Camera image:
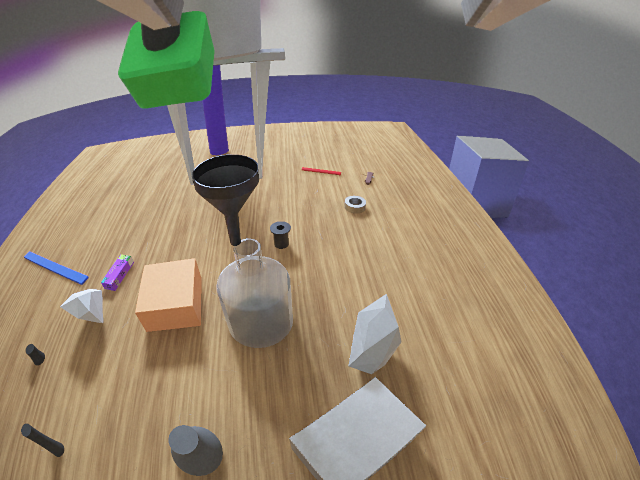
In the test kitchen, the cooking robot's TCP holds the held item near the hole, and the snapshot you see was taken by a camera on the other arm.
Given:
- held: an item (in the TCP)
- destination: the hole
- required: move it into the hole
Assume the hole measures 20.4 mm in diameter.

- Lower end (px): (235, 242)
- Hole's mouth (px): (247, 247)
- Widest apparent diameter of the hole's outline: 23 px
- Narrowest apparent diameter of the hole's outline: 15 px
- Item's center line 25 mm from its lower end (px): (232, 219)
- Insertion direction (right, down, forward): [-0.02, 0.77, 0.64]
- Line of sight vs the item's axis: 49°
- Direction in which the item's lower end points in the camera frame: [-0.05, 0.75, 0.66]
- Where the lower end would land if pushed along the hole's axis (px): (236, 244)
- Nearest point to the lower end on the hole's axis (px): (246, 245)

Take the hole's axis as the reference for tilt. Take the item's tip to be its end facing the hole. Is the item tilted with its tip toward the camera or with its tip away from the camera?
It's tilted 2° with its tip away from the camera.

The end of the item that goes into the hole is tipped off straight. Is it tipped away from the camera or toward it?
away

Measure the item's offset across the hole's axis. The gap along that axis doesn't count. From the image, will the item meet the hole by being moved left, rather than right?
No

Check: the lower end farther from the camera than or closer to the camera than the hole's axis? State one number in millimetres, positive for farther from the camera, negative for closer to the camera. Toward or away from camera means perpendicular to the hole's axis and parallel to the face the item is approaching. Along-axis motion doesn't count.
7

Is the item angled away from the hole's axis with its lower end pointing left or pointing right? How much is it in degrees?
1° left

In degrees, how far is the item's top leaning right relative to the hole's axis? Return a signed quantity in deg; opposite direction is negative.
1
